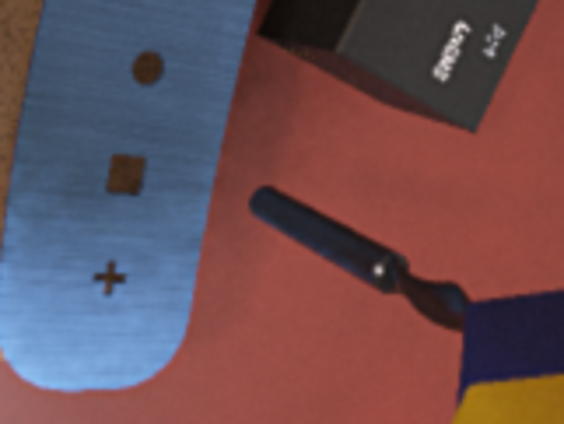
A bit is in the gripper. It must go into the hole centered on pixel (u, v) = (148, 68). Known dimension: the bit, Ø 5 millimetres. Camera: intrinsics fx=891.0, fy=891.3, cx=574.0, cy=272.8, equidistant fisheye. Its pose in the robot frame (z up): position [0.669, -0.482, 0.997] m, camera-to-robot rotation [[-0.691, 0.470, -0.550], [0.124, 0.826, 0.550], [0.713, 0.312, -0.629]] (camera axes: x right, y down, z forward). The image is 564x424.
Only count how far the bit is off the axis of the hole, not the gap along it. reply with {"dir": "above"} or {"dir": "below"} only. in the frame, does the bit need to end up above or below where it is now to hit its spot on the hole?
{"dir": "above"}

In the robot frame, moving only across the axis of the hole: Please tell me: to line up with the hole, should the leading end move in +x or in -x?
+x

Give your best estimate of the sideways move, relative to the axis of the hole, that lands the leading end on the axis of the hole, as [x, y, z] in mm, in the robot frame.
[5.6, -20.9, 0.0]

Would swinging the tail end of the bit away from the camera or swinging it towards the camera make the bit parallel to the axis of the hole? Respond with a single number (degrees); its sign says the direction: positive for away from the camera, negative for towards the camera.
0

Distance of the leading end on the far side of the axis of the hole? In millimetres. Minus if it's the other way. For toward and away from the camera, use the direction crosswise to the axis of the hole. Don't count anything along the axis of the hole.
19.3

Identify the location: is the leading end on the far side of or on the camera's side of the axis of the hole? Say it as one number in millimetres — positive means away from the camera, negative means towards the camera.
19.3

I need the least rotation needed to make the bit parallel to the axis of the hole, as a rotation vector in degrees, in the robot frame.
[0, 0, 0]

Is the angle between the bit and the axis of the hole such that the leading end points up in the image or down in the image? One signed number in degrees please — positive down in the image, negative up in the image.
0

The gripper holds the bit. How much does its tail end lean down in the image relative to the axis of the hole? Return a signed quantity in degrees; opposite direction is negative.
0

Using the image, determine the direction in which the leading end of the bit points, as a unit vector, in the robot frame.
[0.00, 0.00, -1.00]
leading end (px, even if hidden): [263, 201]
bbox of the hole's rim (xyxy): [131, 50, 164, 86]
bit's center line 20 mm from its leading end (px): [334, 241]
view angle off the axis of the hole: 21°
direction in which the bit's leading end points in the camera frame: [-0.71, -0.31, 0.63]
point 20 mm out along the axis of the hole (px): [199, 88]
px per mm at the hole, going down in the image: 7.0
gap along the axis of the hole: 14.7 mm
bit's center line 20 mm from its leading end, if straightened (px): [334, 241]
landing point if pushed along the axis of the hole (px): [221, 178]
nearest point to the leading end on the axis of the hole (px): [184, 82]
